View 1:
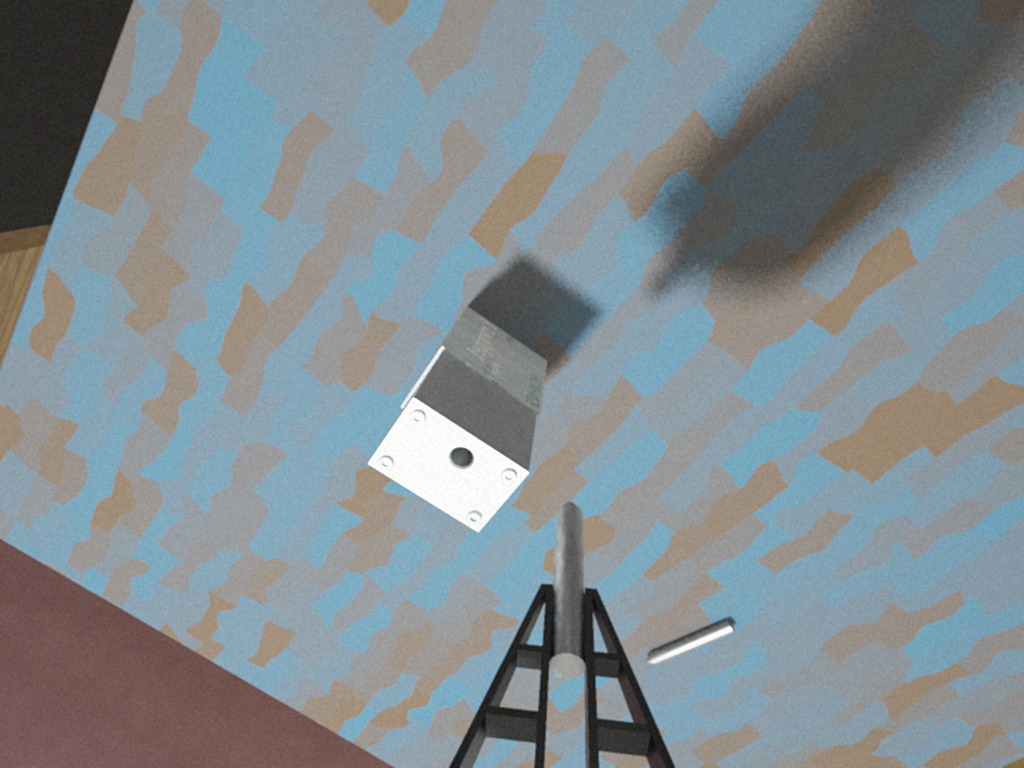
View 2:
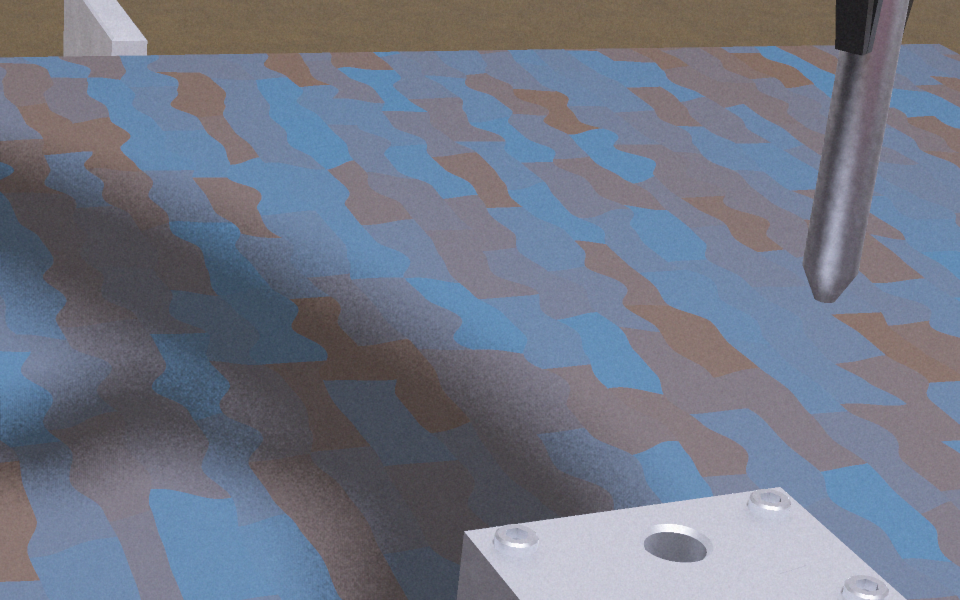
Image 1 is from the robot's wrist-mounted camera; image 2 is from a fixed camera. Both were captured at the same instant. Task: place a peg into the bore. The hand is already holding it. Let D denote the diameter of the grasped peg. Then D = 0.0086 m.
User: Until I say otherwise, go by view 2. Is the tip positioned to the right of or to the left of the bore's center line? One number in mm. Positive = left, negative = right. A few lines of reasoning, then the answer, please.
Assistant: Tip at (824, 298), bore at (676, 542)
Gap along the axis ≈ 25.2 mm
Pushed straight in, it lands at (798, 442)
Its miss has a component of 103.7 px right
Scale that way ≈ 6.67 px/mm
Offset = 103.7 / 6.67 = 15.5 mm
So: -15.5
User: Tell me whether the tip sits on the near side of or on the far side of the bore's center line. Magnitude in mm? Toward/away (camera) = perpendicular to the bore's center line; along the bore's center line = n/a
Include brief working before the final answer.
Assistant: View 2: tip at (824, 298), bore at (676, 542)
View 1: tip at (570, 505), bore at (461, 458)
Let g be the gap along the axis, d the offset away from view 2's camera, and s the offset to the right in view 2
s ≈ 15.6 mm
In view 2 it looks 40.9 mm out along the axis: 0.87 g + 0.49 d - 0.02 s = 40.9
In view 1 it looks 3.2 mm out along the axis: 0.54 g - 0.53 d + 0.66 s = 3.2
Solving: g = 25.3 mm, d = 39.2 mm
So: 39.2 mm to the far side
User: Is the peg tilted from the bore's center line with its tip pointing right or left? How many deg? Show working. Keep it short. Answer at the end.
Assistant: Tip at (824, 298)
30 mm back along its center line: (858, 114)
If it were straight, that would be at (858, 114)
The difference has a component of 0.0 px right
At about 6.8 px/mm, that's 0.0 / 6.8 = 0.0 mm
Its back end leans asin(0.0 / 30) = 0° that way
So: 0 degrees
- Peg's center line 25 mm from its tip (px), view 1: (569, 554)
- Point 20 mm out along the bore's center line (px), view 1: (451, 486)
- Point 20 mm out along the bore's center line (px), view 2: (695, 418)
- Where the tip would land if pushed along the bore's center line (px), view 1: (570, 466)
